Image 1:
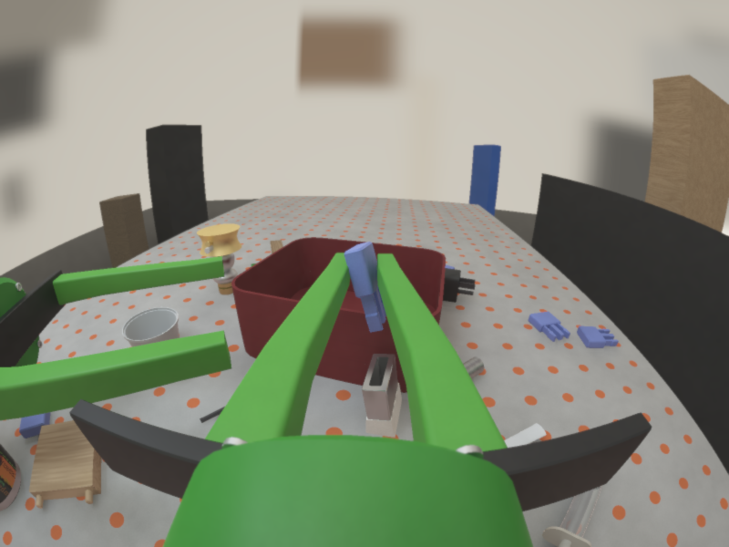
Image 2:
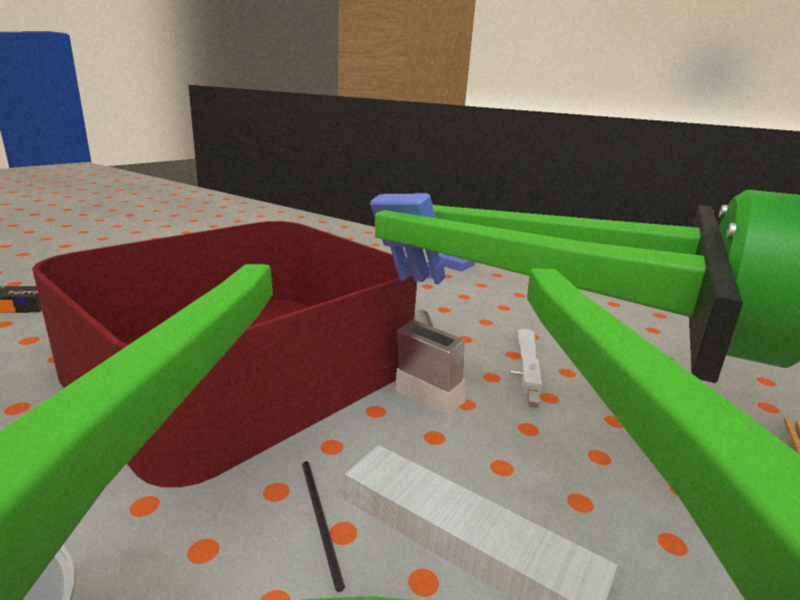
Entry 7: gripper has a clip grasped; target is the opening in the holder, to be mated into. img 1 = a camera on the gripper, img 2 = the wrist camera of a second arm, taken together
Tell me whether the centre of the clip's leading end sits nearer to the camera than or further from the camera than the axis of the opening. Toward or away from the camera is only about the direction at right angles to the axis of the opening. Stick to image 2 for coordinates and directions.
further

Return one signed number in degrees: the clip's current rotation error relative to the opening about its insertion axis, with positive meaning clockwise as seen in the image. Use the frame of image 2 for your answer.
-3

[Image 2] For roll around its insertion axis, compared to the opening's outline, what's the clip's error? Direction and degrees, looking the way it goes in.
Counterclockwise 3°

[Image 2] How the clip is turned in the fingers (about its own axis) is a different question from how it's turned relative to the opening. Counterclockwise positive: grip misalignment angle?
-11°

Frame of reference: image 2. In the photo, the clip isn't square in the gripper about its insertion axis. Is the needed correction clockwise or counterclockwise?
Counterclockwise

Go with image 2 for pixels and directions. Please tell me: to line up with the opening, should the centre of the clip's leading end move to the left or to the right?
right

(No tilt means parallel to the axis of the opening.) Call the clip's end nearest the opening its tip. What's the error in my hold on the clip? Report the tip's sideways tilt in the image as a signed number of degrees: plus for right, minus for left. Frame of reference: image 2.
14°

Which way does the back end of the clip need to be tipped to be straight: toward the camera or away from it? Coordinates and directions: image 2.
The back end needs to be tipped away from the camera.
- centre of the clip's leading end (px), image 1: (379, 322)
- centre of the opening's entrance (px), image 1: (379, 370)
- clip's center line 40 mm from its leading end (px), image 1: (360, 251)
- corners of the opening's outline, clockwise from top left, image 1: (377, 356), (388, 356), (381, 386), (368, 385)
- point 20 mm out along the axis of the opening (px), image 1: (375, 343)
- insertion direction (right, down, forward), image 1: [0.13, 0.92, 0.36]
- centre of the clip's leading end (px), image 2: (422, 278)
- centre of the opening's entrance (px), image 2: (430, 334)
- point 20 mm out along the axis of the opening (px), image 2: (429, 300)
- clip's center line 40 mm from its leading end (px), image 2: (400, 203)
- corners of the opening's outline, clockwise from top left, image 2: (405, 329), (413, 323), (455, 340), (447, 346)
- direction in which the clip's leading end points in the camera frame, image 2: [0.27, 0.82, 0.51]
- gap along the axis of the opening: 29 mm
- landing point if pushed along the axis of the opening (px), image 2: (423, 328)
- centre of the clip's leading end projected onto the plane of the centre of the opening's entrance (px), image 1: (385, 364)

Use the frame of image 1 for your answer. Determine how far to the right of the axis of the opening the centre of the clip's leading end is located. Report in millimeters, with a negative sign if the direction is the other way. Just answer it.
4

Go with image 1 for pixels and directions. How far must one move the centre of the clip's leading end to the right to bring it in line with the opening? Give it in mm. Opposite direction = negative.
-4
